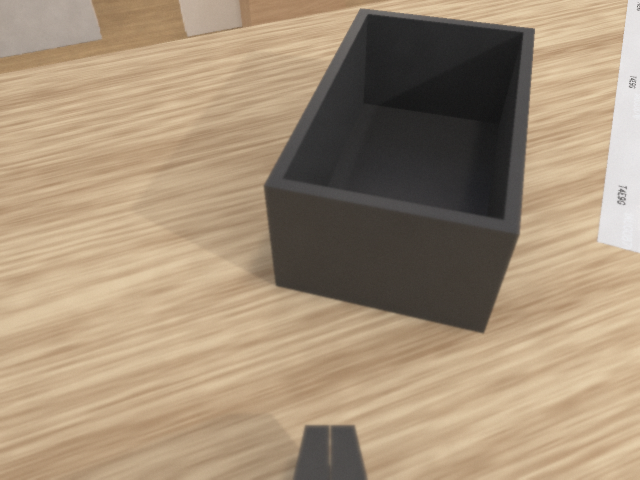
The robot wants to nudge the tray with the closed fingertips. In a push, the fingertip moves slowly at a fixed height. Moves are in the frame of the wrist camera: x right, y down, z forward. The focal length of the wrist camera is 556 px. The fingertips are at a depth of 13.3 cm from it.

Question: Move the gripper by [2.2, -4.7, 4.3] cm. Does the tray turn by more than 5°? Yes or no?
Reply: No

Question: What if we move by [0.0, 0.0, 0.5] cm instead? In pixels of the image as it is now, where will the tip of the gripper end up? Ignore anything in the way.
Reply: [329, 449]

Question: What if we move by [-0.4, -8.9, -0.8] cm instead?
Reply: [311, 76]

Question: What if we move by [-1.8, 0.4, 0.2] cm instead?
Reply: [254, 468]

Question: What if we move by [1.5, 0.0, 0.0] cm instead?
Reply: [392, 456]
